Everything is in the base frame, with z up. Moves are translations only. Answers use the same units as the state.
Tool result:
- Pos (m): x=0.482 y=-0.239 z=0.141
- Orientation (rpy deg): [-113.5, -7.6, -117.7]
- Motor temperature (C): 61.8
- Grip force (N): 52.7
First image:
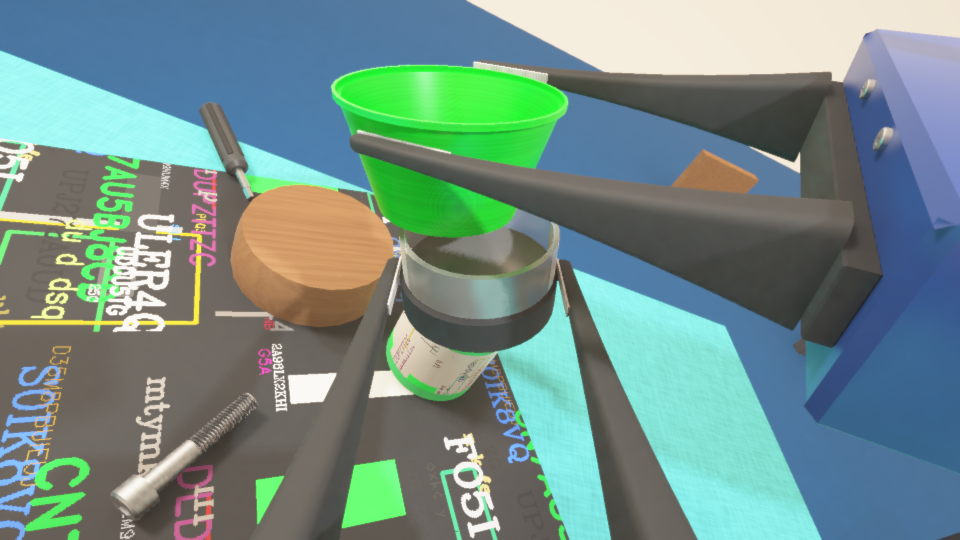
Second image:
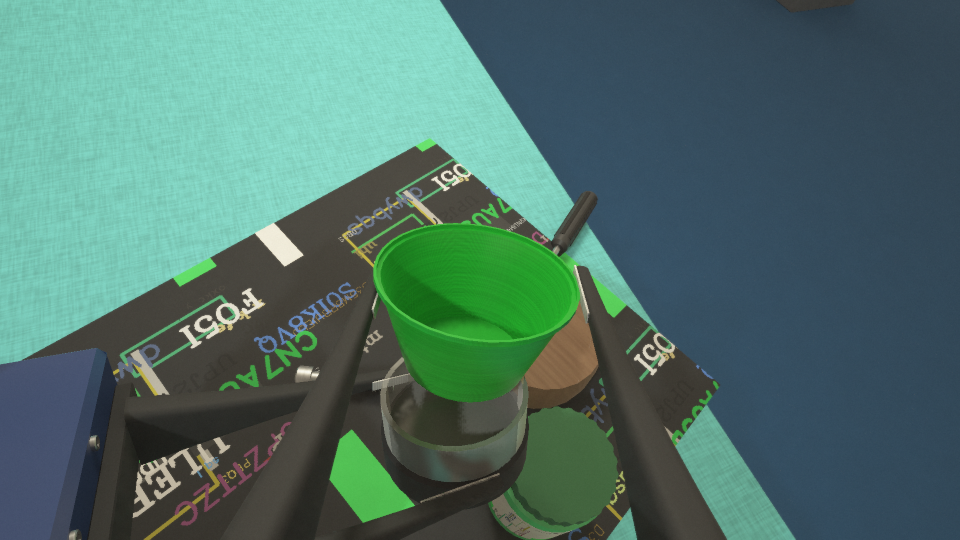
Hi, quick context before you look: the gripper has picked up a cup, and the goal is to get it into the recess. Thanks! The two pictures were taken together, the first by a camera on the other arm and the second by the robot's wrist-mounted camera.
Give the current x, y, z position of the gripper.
x=0.482 y=-0.239 z=0.141
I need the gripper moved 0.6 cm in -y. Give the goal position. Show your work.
Now at x=0.482 y=-0.239 z=0.141
Move by x=0.000 y=-0.006 z=0.000
x: 0.482 + 0.000 = 0.482
y: -0.239 - 0.006 = -0.245
z: 0.141 + 0.000 = 0.141
=> x=0.482 y=-0.245 z=0.141
